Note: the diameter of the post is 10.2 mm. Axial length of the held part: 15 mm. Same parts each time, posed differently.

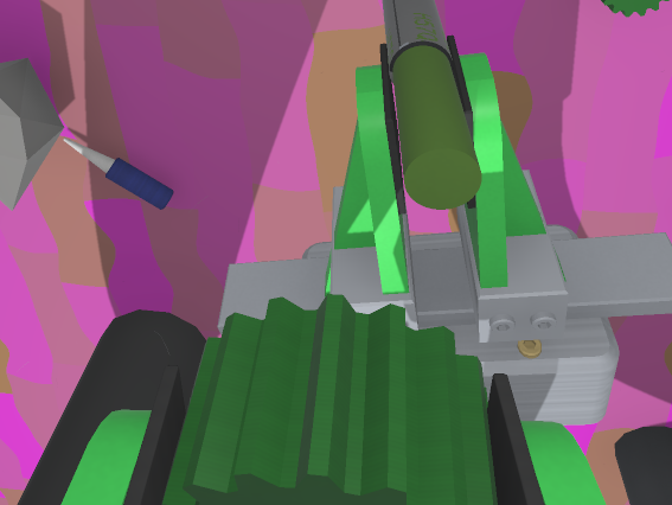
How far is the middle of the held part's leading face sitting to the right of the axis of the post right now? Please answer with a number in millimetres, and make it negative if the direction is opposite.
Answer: -13.8
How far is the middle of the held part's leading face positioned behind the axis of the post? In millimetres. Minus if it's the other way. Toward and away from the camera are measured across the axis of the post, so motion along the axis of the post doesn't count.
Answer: 9.2
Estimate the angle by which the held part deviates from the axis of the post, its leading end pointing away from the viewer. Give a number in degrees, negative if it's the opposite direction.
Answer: -6

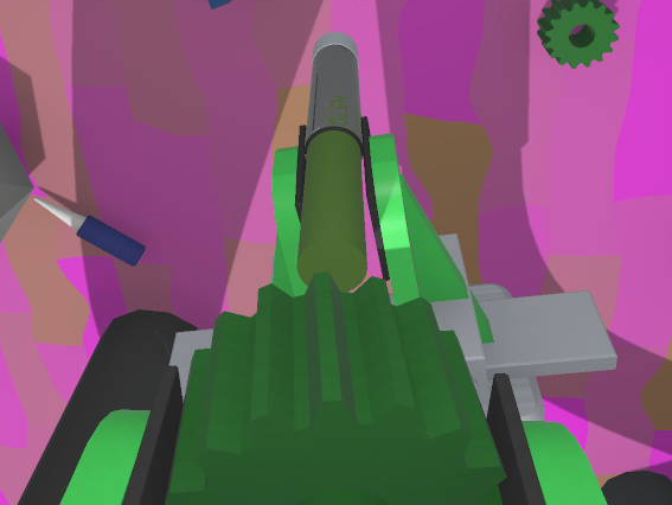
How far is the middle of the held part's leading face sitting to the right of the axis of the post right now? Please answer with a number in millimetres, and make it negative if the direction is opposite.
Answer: -0.3
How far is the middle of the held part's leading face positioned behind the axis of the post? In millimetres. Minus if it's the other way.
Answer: -2.2
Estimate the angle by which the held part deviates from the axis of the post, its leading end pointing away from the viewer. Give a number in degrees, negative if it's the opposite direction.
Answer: 5

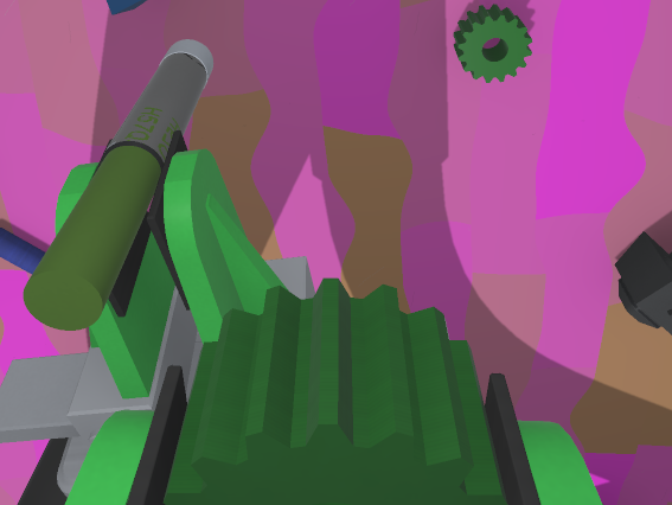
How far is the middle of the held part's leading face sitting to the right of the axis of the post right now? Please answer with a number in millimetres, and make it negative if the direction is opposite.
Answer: 33.8
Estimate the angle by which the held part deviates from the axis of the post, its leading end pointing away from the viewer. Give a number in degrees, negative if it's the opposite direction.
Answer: -1

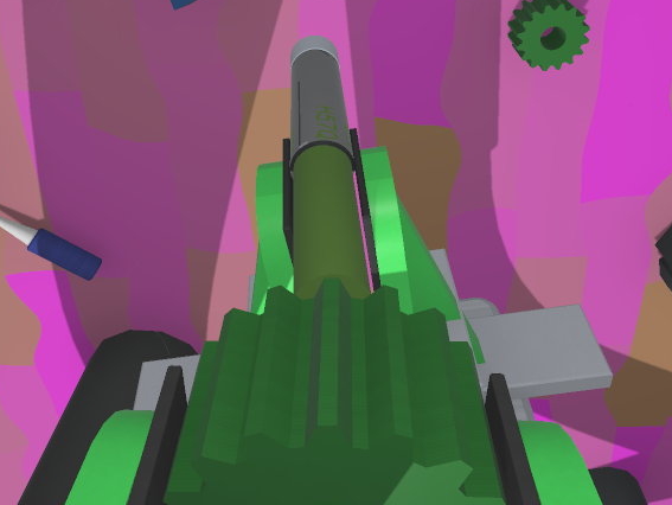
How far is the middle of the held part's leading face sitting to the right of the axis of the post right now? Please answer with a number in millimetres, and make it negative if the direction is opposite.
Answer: -0.2
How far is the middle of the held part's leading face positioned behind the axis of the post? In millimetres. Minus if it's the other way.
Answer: 0.0
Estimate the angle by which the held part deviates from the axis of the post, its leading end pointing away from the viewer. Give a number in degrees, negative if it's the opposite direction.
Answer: 0

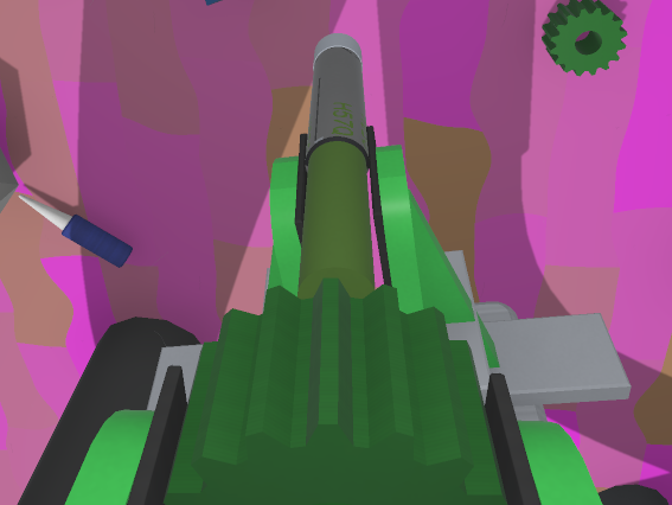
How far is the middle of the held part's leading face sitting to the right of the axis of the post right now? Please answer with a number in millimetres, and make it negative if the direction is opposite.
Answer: 0.0
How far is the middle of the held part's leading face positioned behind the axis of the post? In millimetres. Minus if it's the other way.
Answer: 0.0
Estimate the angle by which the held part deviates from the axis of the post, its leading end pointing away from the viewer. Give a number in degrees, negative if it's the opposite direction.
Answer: 0

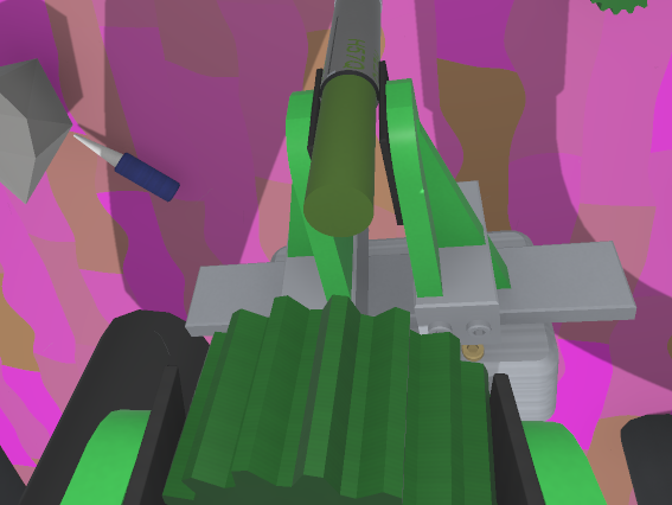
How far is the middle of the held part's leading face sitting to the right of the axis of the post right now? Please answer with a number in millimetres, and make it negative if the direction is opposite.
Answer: 2.6
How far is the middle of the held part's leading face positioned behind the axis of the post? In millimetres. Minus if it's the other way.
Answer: 1.5
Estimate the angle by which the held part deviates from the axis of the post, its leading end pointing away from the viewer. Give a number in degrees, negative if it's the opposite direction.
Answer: -6

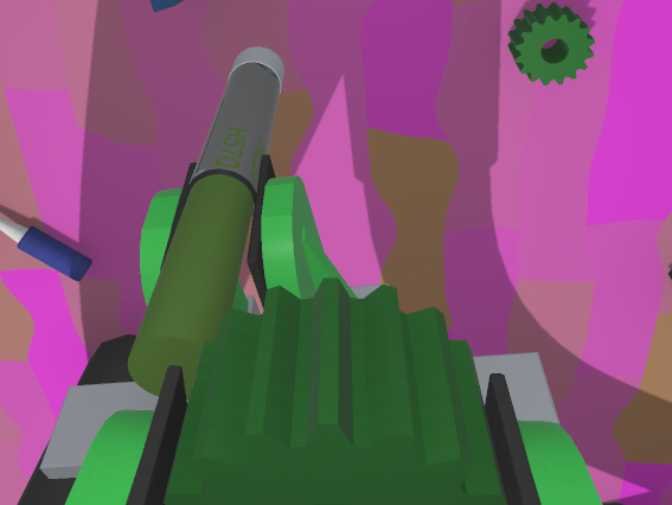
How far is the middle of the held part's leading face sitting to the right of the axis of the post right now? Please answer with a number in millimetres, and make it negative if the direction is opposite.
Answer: 18.2
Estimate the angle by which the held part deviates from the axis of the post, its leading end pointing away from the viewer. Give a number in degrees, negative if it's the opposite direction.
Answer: 0

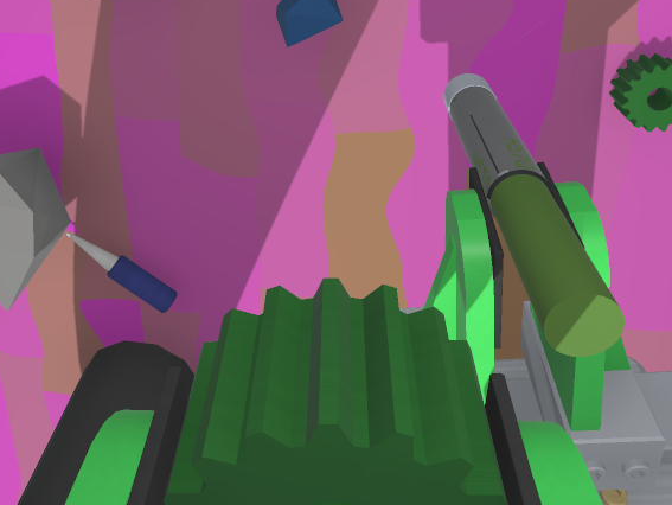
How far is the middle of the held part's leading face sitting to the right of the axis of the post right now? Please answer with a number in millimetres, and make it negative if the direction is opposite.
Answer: -30.1
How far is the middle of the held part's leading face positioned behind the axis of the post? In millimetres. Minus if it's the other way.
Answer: -10.4
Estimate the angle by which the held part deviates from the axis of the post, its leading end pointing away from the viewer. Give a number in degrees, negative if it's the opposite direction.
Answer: -5
